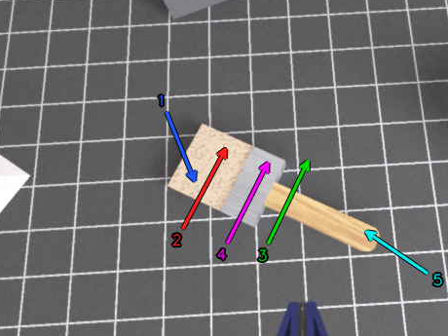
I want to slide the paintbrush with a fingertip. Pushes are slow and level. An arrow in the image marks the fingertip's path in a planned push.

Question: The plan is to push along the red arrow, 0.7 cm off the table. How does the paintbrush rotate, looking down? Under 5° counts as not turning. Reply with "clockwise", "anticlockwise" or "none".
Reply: clockwise
